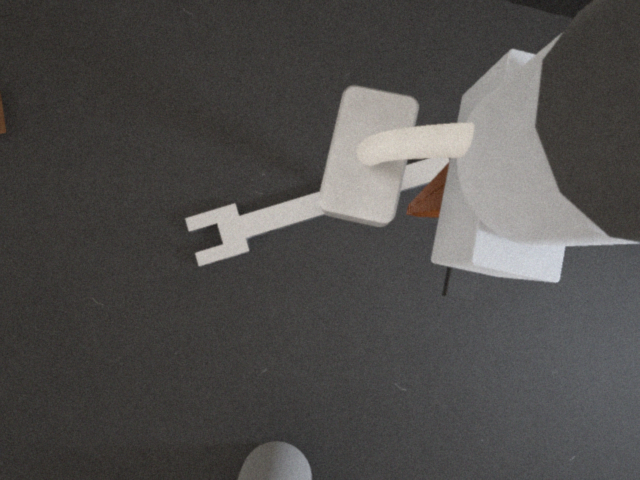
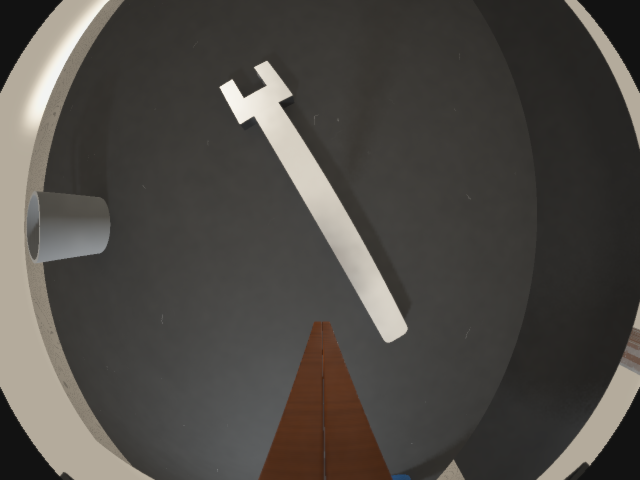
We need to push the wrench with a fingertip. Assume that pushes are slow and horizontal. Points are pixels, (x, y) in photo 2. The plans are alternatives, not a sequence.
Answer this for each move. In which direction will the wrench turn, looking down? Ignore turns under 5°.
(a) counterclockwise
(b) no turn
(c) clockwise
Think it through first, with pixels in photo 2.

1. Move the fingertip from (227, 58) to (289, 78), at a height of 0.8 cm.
Center of mass: (309, 180)
Looking along the push, its line passes 7.4 cm left of the center of mass.
Pushing on the left turns it clockwise.
Answer: c

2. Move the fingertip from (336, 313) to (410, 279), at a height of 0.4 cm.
Center of mass: (309, 180)
Looking along the push, its line passes 10.7 cm right of the center of mass.
Pushing on the right turns it counterclockwise.
Answer: a

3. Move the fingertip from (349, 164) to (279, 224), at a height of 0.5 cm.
Center of mass: (309, 180)
Looking along the push, its line passes 1.1 cm left of the center of mass.
Pushing on the left turns it clockwise.
Answer: c

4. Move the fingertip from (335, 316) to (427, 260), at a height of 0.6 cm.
Center of mass: (309, 180)
Looking along the push, its line passes 10.5 cm right of the center of mass.
Pushing on the right turns it counterclockwise.
Answer: a

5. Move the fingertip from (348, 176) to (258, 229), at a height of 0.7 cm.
Center of mass: (309, 180)
Looking along the push, its line passes 1.3 cm left of the center of mass.
Pushing on the left turns it clockwise.
Answer: c

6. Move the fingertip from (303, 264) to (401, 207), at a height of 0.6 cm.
Center of mass: (309, 180)
Looking along the push, its line passes 5.4 cm right of the center of mass.
Pushing on the right turns it counterclockwise.
Answer: a

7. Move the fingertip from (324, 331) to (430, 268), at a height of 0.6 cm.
Center of mass: (309, 180)
Looking along the push, its line passes 11.3 cm right of the center of mass.
Pushing on the right turns it counterclockwise.
Answer: a

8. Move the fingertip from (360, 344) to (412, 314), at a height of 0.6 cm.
Center of mass: (309, 180)
Looking along the push, its line passes 14.1 cm right of the center of mass.
Pushing on the right turns it counterclockwise.
Answer: a
